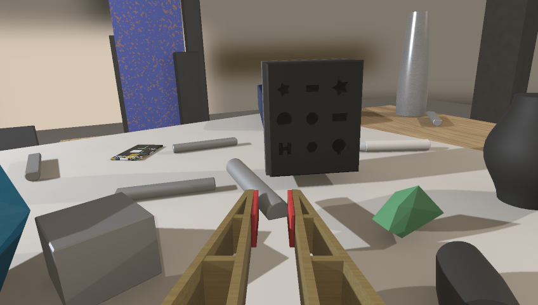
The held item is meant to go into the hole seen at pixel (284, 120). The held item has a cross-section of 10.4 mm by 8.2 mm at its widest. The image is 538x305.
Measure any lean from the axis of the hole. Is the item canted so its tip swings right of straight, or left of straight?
Left
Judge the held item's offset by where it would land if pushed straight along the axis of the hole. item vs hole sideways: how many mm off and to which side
34 mm, left
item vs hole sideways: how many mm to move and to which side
34 mm, right
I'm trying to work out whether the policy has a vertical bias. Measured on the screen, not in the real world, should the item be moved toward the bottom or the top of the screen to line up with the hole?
Top
